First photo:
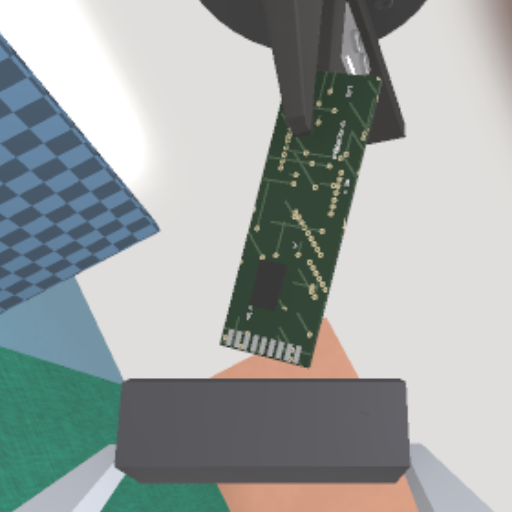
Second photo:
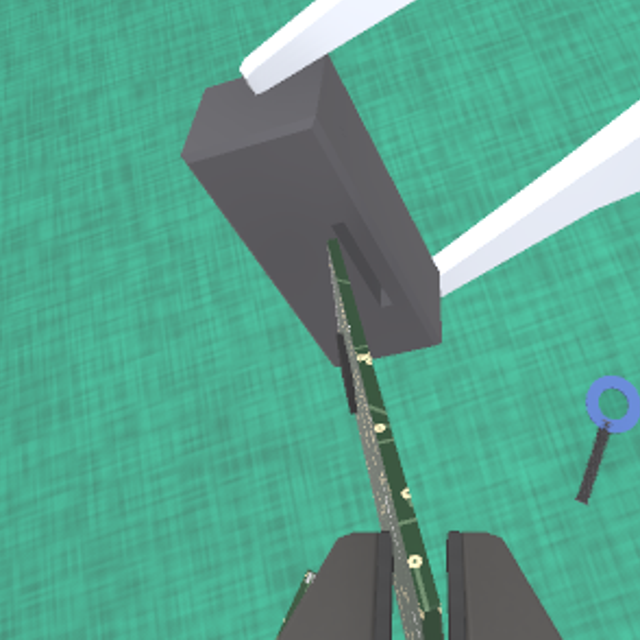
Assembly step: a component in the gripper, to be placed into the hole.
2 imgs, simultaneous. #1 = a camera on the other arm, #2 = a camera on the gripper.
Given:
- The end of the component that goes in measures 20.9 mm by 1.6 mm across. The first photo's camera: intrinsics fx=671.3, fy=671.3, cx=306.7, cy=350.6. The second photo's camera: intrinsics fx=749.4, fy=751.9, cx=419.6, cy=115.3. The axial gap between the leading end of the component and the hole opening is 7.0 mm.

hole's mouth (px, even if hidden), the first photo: (253, 384)
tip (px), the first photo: (263, 356)
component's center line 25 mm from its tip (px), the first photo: (292, 242)
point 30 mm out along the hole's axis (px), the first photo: (256, 254)
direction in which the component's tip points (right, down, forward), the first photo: [-0.24, 0.97, 0.00]
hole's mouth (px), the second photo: (363, 266)
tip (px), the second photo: (339, 298)
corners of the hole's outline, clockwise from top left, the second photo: (330, 225), (343, 221), (392, 304), (380, 307)
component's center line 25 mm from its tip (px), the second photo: (365, 402)
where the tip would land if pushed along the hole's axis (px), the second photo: (342, 263)
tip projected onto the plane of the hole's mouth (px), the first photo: (263, 388)

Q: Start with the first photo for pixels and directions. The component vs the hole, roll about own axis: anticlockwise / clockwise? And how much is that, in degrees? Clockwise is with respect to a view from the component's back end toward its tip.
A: 17° clockwise

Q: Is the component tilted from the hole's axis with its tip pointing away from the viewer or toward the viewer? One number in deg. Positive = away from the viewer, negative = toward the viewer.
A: +20

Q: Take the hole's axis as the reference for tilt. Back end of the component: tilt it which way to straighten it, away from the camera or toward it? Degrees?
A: Away from the camera, 20°

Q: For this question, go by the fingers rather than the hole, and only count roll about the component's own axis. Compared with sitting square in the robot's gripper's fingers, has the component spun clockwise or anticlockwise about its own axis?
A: anticlockwise

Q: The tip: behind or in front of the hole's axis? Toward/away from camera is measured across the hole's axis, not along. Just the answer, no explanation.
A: behind

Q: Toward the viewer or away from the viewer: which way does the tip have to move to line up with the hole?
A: toward

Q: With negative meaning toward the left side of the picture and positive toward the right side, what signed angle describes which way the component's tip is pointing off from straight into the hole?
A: -13°

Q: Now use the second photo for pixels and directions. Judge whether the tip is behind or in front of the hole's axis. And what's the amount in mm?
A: 0.4 mm in front
